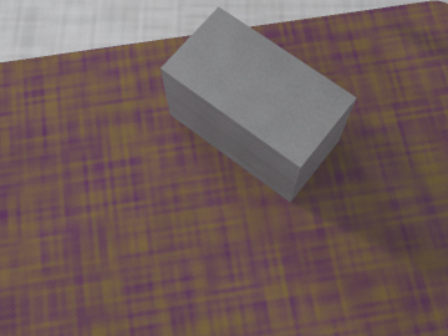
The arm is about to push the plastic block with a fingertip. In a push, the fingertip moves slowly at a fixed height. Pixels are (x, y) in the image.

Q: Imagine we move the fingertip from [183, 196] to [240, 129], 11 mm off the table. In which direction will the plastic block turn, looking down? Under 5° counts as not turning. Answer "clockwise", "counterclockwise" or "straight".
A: straight
